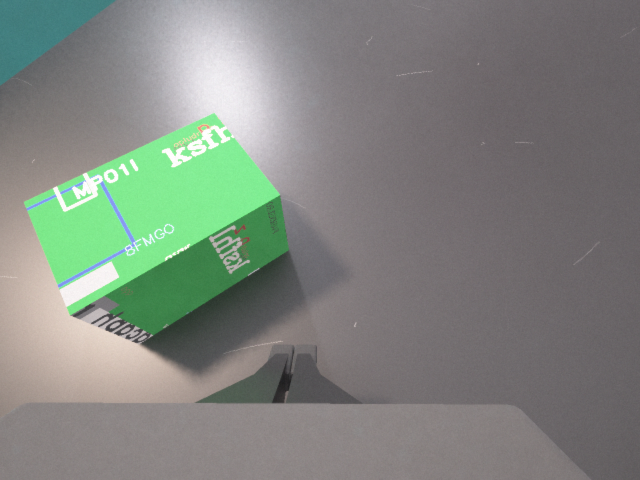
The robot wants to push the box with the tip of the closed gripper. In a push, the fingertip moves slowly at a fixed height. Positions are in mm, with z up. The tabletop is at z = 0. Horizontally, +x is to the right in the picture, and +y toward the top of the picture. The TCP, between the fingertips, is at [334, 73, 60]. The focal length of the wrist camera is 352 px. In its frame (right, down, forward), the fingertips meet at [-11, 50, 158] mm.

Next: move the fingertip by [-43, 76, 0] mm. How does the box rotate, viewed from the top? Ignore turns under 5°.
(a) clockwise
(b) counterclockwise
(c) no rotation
b

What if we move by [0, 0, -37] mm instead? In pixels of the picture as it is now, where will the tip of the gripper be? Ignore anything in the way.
[298, 364]

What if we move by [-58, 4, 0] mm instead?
[166, 342]

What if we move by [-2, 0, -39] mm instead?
[295, 364]
